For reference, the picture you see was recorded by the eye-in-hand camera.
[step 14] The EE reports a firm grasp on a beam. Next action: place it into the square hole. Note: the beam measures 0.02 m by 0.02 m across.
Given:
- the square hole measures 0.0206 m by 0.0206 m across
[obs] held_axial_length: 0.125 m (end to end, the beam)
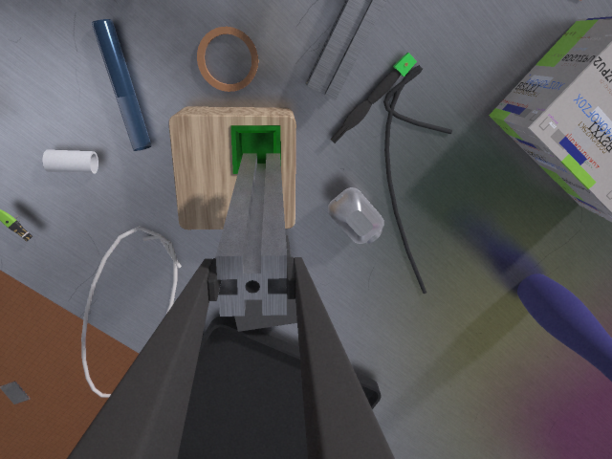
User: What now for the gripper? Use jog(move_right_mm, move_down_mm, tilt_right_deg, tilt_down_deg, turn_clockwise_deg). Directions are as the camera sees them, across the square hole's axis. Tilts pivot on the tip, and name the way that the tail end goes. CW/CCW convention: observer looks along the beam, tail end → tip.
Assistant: jog(-3.7, -5.4, 0, 0, 0)
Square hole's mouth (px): [256, 150]
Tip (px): [262, 171]
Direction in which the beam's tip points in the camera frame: [-0.07, -0.39, 0.92]
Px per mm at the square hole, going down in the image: 1.6

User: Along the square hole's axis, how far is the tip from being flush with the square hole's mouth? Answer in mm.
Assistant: Hard to tell from nearly end-on: probably 7 to 35 mm. A side view would settle it.
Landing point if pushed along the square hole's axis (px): [263, 159]
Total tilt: 0°
